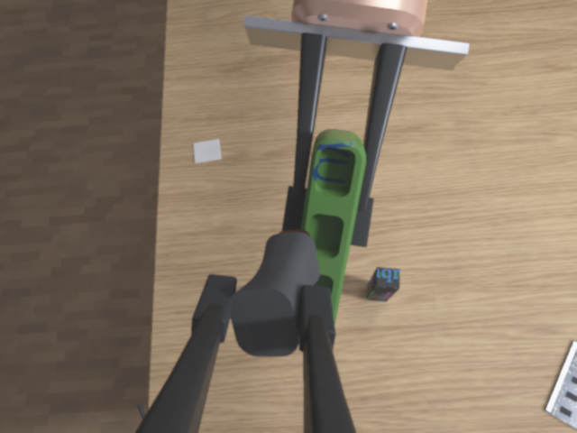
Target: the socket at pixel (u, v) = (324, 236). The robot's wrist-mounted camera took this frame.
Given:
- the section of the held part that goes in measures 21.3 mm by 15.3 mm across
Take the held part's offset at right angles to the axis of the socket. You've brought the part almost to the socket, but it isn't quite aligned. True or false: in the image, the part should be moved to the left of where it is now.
False
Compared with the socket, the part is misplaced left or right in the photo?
Left
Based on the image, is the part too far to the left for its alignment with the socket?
Yes
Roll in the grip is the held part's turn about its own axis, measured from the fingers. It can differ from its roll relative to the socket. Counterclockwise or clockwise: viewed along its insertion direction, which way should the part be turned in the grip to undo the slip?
It should be turned clockwise in the grip.
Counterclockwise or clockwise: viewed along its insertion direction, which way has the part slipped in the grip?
It has slipped counterclockwise in the grip.
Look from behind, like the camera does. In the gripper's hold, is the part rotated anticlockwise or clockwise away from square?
It's rotated anticlockwise by 17.2 degrees.
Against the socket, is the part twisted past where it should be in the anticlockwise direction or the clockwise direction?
anticlockwise
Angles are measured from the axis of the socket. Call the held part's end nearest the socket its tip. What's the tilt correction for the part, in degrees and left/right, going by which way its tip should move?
6.2° left
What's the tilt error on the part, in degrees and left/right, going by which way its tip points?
6.2° right
